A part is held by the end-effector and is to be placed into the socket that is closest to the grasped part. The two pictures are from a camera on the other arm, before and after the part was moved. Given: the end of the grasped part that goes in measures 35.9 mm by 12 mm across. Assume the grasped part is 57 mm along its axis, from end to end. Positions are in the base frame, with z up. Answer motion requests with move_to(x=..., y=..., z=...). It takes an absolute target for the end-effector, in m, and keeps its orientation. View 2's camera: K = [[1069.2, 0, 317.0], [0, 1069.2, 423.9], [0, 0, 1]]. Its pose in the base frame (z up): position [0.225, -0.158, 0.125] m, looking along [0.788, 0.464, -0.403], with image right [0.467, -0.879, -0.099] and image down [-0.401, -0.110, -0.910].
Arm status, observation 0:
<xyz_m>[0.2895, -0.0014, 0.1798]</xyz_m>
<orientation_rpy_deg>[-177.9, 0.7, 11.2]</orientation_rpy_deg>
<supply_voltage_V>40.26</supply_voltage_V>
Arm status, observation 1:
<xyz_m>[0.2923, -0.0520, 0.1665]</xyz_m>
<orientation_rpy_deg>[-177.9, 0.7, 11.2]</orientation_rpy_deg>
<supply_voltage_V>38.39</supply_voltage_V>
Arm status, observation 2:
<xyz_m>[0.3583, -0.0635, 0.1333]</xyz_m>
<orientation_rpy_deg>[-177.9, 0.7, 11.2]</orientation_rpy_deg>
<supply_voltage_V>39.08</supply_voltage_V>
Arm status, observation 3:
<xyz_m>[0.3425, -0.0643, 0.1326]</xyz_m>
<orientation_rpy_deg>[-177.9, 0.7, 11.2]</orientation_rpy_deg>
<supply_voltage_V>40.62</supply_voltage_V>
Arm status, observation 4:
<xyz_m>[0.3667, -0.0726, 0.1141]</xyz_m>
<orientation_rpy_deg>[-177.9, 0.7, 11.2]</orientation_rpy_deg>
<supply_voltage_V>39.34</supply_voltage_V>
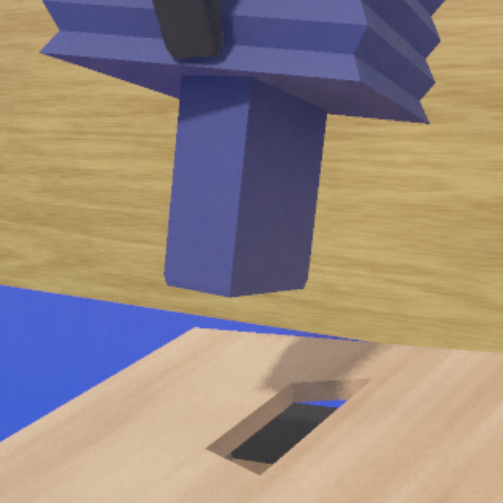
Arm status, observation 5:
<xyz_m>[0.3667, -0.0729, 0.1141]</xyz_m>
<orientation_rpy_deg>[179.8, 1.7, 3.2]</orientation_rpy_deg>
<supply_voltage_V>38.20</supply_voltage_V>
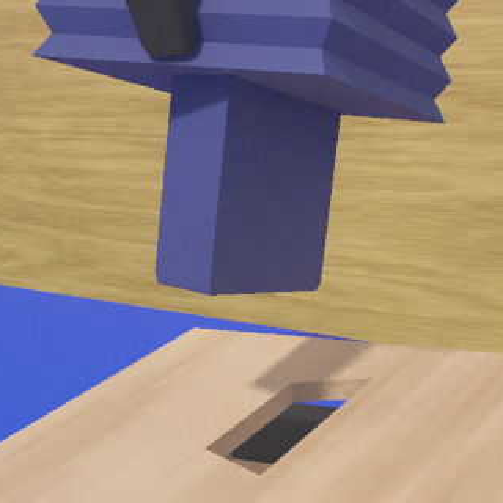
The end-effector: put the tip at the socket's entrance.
move_to(x=0.3665, y=-0.0792, z=0.0934)
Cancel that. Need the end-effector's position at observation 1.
[0.2923, -0.0520, 0.1665]
